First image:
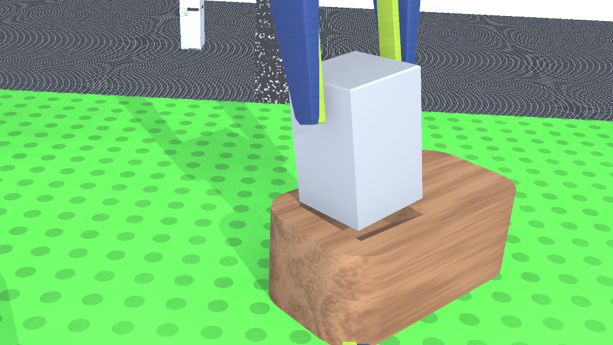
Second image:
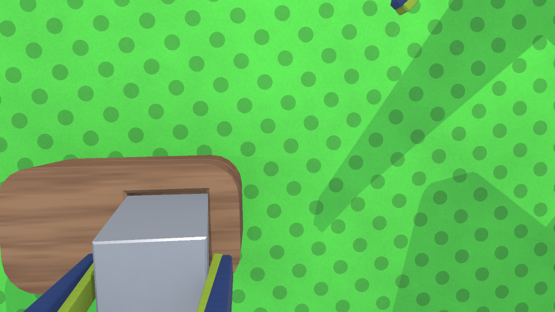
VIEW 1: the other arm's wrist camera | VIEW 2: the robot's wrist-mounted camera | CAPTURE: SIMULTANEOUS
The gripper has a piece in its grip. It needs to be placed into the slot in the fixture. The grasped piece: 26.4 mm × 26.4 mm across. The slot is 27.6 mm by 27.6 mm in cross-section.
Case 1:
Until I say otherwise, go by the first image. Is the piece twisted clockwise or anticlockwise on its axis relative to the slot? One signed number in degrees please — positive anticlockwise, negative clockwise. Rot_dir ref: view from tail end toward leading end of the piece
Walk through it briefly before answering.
Across its leading end, its midline runs from (329, 216) to (389, 186)
Matched to the slot, that would run from (329, 216) to (388, 186)
So it's rolled about 2° clockwise
Answer: -2
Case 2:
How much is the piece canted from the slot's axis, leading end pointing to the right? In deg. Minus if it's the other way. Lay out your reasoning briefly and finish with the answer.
Leading end at (360, 201)
30 mm back along its center line: (355, 108)
If it were straight, that would be at (368, 107)
The difference has a component of 13.3 px to the left
At about 3.5 px/mm, that's 13.3 / 3.5 = 3.8 mm
Its tail end leans asin(3.8 / 30) = 7° that way, so its leading end points to the right
Answer: +7
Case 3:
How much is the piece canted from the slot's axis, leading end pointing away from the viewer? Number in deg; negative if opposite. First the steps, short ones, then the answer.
If it were straight, the piece would be seen about 63° from end-on
It's seen about 62° from end-on
Its tail end leans 63 - 62 = 1° toward the viewer, so its leading end points away from the viewer
Answer: +1
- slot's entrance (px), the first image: (360, 206)
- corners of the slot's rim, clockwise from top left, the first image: (297, 202), (360, 179), (424, 211), (360, 238)
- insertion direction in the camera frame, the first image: [-0.05, 0.91, 0.42]
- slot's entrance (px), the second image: (168, 231)
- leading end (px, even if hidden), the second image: (169, 231)
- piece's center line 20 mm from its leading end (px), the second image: (162, 254)
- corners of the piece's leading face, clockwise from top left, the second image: (129, 196), (206, 194), (207, 264), (132, 268)
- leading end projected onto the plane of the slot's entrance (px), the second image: (171, 229)
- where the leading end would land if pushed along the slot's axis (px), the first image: (359, 208)
